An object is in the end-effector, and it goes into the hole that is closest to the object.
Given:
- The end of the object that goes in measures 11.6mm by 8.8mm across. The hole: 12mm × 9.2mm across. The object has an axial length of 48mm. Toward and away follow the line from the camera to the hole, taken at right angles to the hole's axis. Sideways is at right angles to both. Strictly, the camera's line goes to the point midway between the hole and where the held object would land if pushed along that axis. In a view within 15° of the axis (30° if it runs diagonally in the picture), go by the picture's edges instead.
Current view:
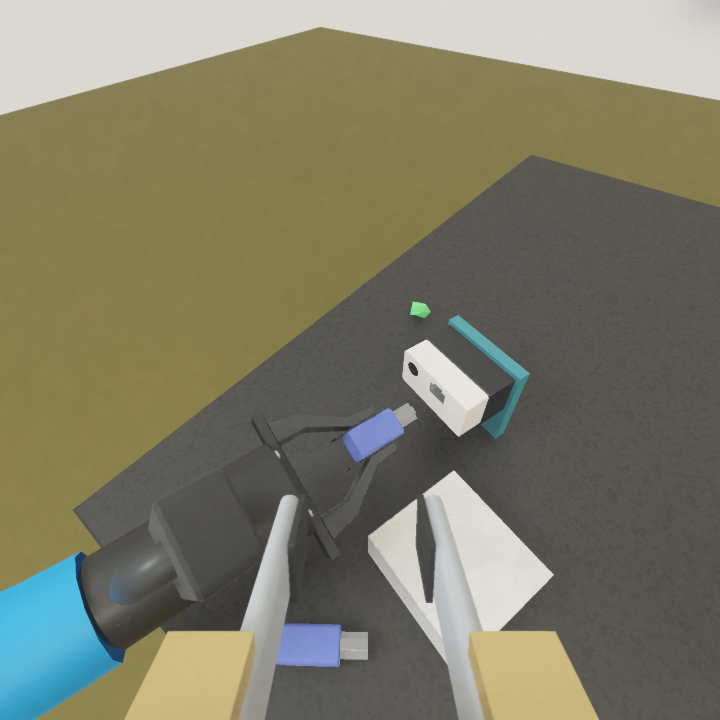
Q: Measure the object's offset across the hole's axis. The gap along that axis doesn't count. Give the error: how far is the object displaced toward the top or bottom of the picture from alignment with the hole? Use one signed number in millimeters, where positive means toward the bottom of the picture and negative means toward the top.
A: +1.4 mm

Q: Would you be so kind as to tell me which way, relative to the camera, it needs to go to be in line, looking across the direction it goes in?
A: Toward the camera

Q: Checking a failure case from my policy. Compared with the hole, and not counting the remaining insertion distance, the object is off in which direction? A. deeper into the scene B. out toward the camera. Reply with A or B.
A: A

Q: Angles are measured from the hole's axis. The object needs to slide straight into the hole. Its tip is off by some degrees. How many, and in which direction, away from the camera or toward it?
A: 10 degrees, away from the camera.

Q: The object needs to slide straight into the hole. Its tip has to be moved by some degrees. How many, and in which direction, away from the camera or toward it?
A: 10 degrees, toward the camera.

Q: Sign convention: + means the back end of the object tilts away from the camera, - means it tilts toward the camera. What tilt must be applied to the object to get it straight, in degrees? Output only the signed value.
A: +10

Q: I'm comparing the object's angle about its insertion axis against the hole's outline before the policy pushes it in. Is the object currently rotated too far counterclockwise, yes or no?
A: No.

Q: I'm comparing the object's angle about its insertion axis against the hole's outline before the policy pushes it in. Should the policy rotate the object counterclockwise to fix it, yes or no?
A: Yes.

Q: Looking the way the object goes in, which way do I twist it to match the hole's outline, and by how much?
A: Counterclockwise, 25°
